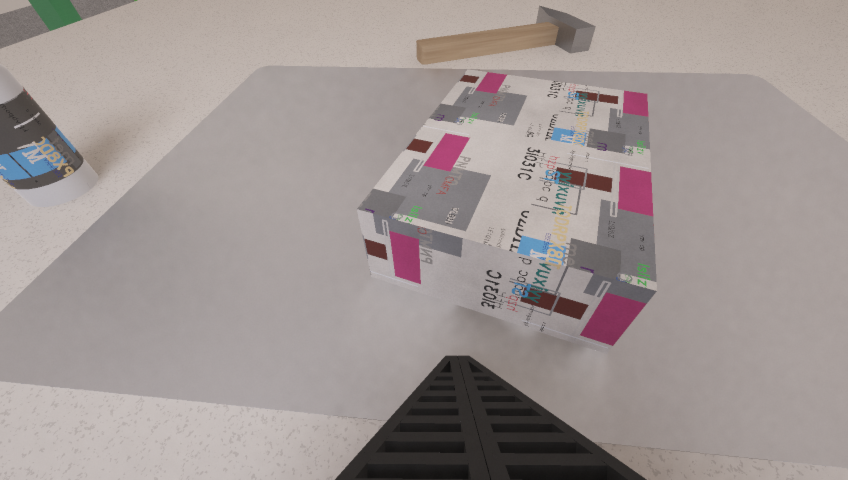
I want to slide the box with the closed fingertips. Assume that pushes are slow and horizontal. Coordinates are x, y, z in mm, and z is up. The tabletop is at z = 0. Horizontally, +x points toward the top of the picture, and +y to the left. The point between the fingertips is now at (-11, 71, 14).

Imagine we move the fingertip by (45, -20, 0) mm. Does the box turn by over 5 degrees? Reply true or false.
false

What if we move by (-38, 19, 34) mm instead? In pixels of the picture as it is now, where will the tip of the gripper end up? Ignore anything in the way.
(399, 445)
